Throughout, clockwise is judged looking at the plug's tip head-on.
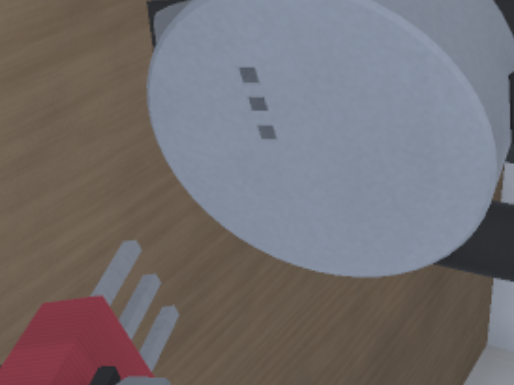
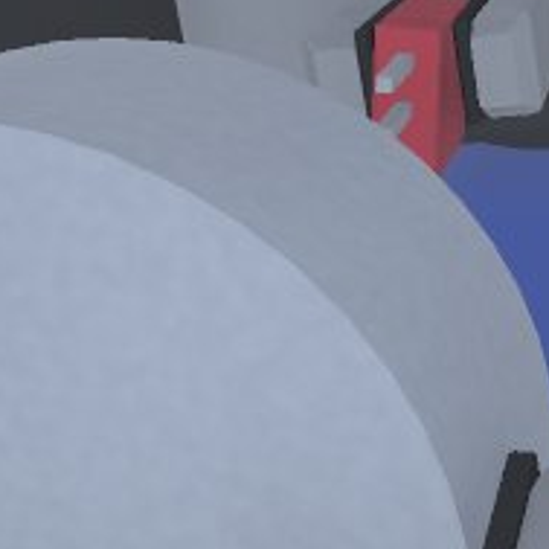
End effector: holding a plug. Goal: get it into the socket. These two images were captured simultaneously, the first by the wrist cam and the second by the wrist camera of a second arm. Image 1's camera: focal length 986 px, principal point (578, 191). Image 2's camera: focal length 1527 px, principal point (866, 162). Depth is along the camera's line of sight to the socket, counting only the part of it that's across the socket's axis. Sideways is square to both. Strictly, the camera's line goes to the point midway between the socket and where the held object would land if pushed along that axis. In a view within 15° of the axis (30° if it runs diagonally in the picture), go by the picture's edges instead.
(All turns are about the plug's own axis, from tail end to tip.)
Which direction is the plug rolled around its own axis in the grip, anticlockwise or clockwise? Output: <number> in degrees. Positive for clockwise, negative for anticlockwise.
10.7

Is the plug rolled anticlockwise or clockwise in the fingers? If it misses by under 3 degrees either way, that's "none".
clockwise
